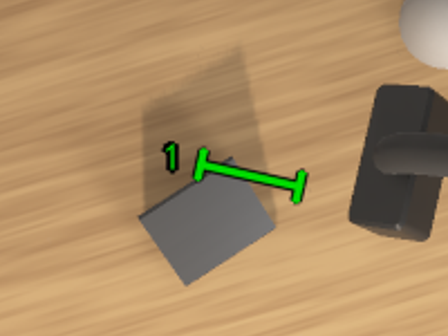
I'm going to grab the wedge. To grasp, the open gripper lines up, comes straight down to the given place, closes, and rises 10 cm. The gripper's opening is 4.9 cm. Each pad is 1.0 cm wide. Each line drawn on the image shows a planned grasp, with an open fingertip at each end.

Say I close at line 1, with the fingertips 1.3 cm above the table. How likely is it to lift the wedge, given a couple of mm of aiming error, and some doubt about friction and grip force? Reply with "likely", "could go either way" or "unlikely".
unlikely
